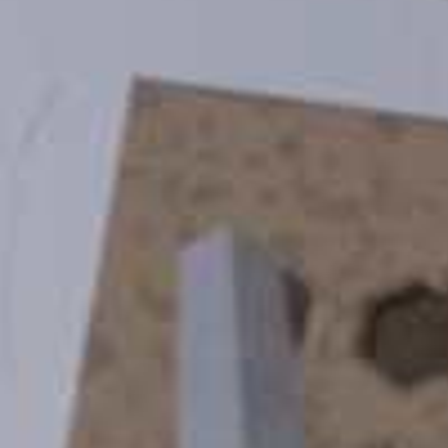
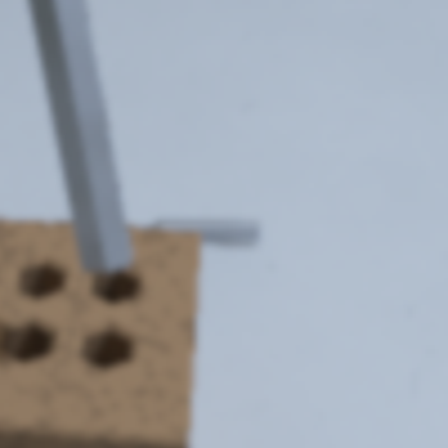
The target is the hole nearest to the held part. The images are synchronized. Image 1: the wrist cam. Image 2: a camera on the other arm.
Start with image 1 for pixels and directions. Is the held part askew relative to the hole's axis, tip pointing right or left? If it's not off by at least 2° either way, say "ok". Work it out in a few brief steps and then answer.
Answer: Tip at (228, 277)
30 mm back along its center line: (234, 392)
If it were straight, that would be at (167, 216)
The difference has a component of 60.1 px right
At about 13.78 px/mm, that's 60.1 / 13.78 = 4.4 mm
Its back end leans asin(4.4 / 30) = 8° that way, so its tip points left
Answer: left
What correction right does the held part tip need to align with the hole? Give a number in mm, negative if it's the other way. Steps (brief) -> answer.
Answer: Tip at (228, 277), hole at (260, 309)
Gap along the axis ≈ 20.1 mm
Pushed straight in, it lands at (259, 308)
Its miss has a component of 1.1 px left
Scale that way ≈ 10.81 px/mm
Offset = 1.1 / 10.81 = 0.1 mm
Answer: +0.1
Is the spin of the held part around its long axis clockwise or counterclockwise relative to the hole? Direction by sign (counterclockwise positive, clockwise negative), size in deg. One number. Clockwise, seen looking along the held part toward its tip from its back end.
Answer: +8
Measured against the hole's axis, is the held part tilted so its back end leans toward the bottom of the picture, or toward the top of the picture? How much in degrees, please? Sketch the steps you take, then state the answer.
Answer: Tip at (228, 277)
30 mm back along its center line: (234, 392)
If it were straight, that would be at (167, 216)
The difference has a component of 171.6 px toward the bottom of the picture
At about 13.85 px/mm, that's 171.6 / 13.85 = 12.4 mm
Its back end leans asin(12.4 / 30) = 24° that way, so its tip points toward the top of the picture
Answer: 24° down
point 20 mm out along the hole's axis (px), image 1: (229, 278)
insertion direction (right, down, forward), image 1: [0.20, 0.06, 0.98]
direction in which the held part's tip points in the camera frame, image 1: [0.04, -0.36, 0.93]
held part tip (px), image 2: (107, 264)
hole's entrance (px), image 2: (106, 345)
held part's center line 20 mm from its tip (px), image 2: (85, 146)
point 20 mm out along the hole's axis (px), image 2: (107, 264)
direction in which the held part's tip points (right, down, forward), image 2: [0.18, 0.85, 0.50]
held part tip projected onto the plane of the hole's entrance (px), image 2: (106, 346)
